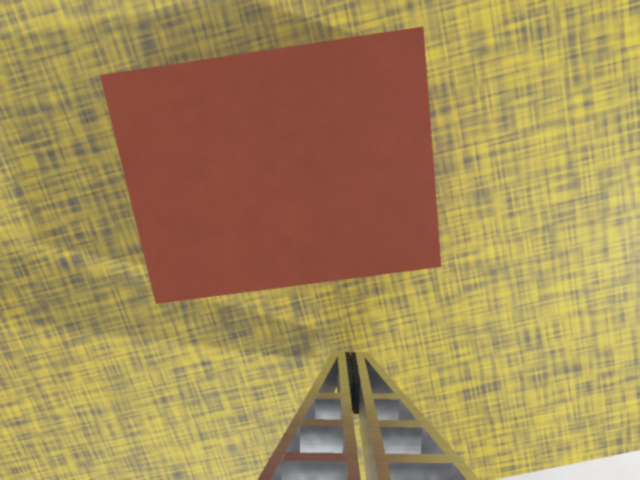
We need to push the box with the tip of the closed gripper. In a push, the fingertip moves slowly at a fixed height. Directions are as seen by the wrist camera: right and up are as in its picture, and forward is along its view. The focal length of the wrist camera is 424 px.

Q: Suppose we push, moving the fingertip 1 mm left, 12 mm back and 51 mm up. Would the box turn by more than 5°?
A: Yes.

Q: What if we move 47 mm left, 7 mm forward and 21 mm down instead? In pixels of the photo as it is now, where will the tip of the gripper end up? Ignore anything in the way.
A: (212, 421)
